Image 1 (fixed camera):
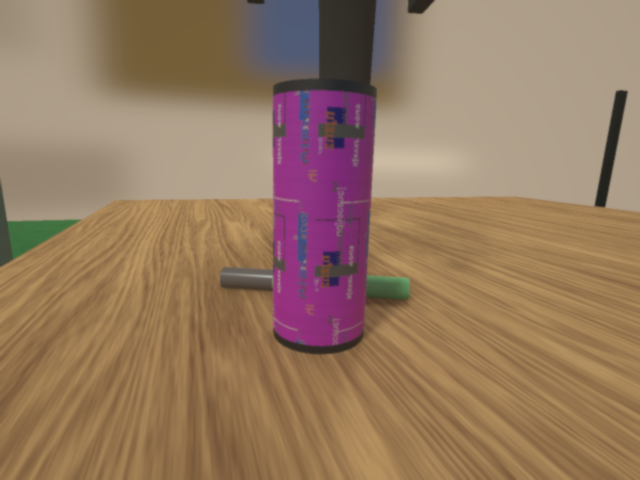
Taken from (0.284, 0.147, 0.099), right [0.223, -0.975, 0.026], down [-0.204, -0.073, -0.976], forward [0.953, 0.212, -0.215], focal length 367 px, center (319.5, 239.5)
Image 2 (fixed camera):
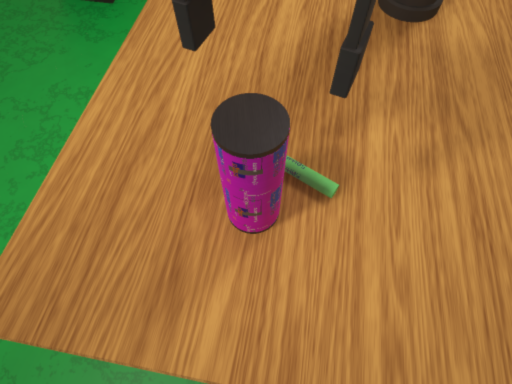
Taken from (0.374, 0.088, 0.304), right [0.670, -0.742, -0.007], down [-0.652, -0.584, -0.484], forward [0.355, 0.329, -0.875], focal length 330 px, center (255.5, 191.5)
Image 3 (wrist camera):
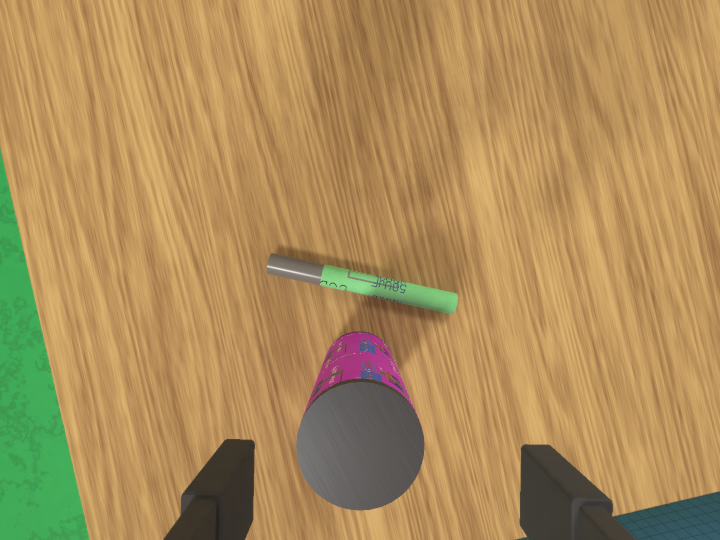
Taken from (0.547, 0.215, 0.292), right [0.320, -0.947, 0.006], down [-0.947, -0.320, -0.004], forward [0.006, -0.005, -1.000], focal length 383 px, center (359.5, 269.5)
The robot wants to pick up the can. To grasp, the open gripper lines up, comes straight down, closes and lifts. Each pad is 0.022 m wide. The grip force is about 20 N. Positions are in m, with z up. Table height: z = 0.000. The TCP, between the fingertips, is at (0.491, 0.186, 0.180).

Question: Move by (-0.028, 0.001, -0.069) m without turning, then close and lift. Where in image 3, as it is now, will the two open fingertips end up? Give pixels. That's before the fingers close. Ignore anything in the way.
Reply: (272, 458) and (437, 460)

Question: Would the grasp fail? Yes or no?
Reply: No

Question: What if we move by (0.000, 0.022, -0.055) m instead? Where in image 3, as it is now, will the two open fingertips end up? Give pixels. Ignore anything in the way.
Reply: (239, 396) and (418, 399)
